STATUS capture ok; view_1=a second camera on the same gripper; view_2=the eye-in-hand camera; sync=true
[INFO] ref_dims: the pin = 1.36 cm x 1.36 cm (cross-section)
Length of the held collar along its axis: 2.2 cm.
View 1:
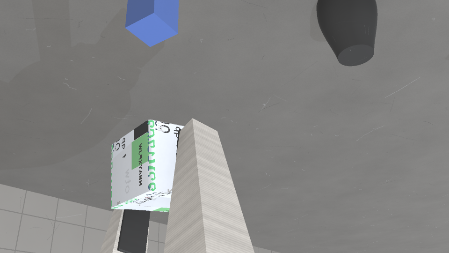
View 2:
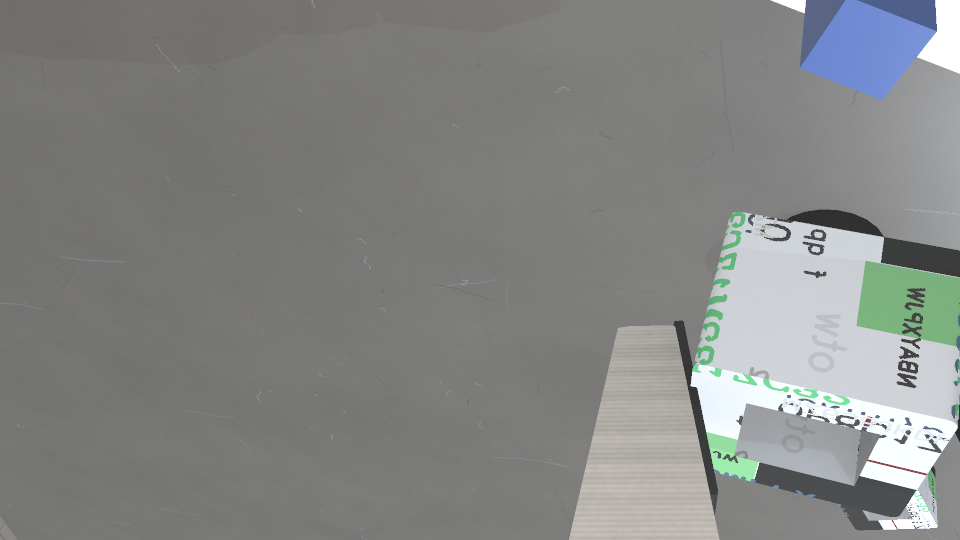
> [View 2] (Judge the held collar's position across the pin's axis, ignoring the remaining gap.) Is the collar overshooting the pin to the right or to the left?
left
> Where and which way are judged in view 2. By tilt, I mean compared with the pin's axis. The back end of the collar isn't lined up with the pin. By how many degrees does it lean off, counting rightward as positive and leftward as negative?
-5°
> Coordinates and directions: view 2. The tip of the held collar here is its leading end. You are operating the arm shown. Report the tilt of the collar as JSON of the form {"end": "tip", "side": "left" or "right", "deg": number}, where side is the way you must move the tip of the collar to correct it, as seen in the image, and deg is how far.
{"end": "tip", "side": "left", "deg": 5}
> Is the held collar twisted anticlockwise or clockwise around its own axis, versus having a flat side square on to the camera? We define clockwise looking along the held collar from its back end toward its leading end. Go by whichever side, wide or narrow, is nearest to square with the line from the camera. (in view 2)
clockwise
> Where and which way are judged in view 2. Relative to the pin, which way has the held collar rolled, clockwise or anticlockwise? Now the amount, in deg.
anticlockwise, 19°
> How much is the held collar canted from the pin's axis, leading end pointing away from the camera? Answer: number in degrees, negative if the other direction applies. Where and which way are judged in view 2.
-6
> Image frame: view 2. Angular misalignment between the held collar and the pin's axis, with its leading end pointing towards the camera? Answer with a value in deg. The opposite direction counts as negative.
6
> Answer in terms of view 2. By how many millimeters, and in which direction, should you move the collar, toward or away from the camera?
7.6 mm toward the camera
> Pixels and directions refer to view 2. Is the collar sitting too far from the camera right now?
Yes
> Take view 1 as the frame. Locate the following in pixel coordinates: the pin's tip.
(151, 30)
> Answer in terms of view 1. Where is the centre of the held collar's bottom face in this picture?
(164, 138)
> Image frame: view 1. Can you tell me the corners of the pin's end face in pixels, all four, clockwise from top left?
(125, 27), (153, 12), (178, 33), (150, 47)
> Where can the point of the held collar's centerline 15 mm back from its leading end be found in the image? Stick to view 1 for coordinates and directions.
(165, 182)
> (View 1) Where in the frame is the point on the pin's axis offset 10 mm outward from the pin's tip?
(150, 52)
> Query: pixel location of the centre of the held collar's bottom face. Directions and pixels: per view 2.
(827, 292)
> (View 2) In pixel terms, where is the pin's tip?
(865, 50)
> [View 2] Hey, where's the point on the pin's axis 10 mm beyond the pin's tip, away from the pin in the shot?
(864, 92)
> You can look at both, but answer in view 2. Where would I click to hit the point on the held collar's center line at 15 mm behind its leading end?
(810, 394)
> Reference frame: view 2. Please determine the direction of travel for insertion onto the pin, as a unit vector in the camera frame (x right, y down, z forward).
[0.27, -0.74, 0.62]
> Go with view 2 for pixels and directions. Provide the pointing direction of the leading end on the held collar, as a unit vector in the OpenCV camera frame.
[0.32, -0.79, 0.52]
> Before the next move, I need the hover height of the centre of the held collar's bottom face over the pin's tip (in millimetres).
40.8 mm
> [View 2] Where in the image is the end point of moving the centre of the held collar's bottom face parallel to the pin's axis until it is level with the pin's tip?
(837, 93)
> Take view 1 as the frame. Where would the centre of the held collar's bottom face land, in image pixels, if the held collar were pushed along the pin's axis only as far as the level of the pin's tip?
(167, 42)
